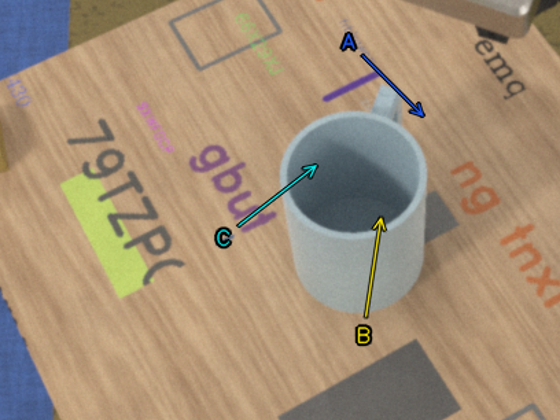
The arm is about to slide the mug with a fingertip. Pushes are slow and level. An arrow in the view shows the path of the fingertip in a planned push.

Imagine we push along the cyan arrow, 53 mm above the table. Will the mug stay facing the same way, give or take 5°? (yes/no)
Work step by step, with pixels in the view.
The push goes from [238, 225] to [315, 166].
In the view, it goes mostly right.
The center of mass is at [360, 211]. Projected to the push's height, it's at [359, 201].
The push's line passes above the center of mass.
Pushing right, above the center of mass, turns it clockwise.
Answer: no
